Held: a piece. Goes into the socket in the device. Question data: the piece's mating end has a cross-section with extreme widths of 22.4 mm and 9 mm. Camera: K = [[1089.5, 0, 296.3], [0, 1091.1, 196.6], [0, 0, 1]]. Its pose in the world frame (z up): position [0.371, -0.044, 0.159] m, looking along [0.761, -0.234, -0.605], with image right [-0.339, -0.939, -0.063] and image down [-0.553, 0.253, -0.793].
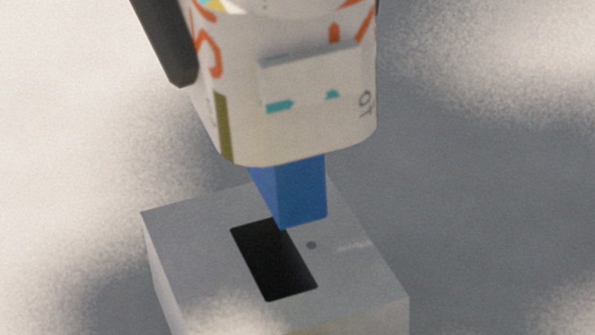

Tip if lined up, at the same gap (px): (264, 184)
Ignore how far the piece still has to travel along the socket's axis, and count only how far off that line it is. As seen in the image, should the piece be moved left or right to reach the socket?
Left
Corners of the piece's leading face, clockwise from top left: (244, 165), (287, 154), (325, 218), (280, 230)
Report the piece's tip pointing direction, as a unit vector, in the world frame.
[0.00, 0.00, -1.00]
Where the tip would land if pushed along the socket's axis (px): (290, 263)
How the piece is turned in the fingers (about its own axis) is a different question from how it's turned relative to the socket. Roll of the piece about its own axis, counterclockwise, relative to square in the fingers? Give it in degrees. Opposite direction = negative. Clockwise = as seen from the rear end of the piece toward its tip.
-7
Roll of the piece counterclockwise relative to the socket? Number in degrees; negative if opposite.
-1
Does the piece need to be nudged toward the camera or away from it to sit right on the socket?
Away from it
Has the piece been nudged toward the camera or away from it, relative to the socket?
Toward it
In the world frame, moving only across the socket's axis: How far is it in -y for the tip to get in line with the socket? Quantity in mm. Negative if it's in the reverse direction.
-2.6
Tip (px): (283, 190)
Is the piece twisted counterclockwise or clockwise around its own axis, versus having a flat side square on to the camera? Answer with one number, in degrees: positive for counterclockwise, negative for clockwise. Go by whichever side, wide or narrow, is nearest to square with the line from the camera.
16
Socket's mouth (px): (272, 257)
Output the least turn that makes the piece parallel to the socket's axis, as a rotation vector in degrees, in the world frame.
[0, 0, 0]
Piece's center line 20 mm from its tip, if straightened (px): (275, 97)
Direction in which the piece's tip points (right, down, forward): [0.06, 0.79, 0.61]
